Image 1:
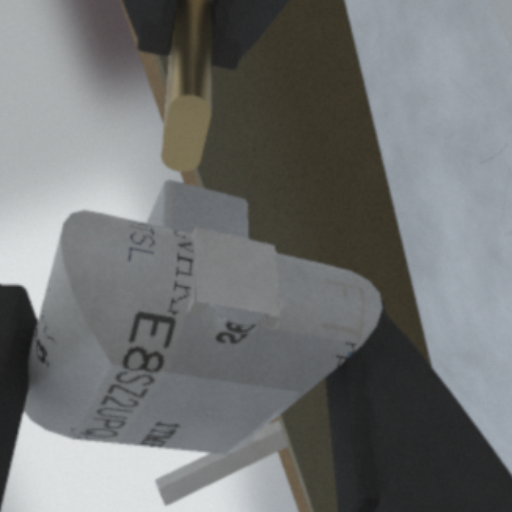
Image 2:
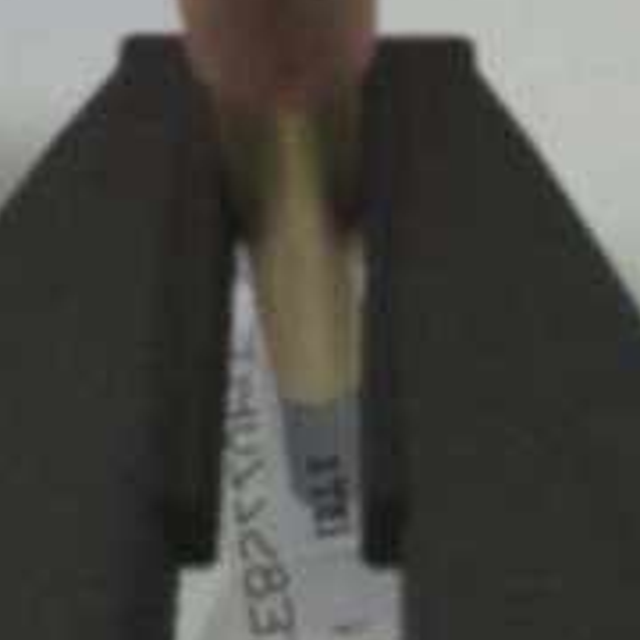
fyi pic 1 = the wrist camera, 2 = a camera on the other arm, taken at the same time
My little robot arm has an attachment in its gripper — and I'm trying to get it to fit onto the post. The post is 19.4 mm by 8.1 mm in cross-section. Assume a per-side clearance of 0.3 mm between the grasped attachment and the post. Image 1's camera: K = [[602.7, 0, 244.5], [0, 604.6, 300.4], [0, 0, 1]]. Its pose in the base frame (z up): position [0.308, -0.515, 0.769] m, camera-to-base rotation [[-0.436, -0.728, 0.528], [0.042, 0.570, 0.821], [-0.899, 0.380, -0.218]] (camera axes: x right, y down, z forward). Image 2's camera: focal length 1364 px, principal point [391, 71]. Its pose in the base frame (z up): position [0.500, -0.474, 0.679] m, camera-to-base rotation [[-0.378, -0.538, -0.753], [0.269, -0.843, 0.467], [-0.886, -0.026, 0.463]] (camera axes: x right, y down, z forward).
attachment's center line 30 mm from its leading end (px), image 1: [178, 404]
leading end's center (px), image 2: [321, 415]
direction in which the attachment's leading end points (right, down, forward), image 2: [0.00, -0.44, -0.90]
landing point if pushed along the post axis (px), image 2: [313, 331]
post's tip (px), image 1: [185, 136]
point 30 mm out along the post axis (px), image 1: [179, 253]
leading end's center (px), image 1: [183, 235]

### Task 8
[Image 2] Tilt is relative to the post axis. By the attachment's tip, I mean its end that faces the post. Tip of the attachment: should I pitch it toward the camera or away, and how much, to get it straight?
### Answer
Away, 2°

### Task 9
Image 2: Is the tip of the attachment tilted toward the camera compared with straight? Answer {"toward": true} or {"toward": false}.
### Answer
{"toward": true}

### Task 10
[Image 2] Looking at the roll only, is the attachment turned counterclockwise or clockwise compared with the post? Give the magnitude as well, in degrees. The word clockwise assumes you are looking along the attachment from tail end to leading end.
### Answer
clockwise, 9°

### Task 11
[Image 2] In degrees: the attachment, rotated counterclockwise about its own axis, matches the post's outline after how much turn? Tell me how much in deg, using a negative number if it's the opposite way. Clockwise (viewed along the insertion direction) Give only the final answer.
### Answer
9
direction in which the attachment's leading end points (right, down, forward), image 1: [-0.03, -0.85, 0.53]

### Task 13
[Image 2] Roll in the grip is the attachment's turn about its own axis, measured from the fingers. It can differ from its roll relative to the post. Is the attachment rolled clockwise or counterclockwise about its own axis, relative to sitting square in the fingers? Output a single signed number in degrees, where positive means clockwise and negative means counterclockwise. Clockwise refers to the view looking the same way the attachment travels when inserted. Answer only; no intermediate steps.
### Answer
19
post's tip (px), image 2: [313, 295]
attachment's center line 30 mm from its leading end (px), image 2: [331, 466]
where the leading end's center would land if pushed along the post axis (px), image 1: [188, 122]

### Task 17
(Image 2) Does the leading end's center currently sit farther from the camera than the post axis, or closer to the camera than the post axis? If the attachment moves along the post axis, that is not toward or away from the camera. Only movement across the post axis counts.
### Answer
closer

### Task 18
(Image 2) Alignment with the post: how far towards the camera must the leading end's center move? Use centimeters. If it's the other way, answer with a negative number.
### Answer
-0.3
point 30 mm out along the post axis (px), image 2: [321, 388]
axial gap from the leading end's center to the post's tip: 2.9 cm

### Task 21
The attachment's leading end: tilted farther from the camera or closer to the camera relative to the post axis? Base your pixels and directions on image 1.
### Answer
closer

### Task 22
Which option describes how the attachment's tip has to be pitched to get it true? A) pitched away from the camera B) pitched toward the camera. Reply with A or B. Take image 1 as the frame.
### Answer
A
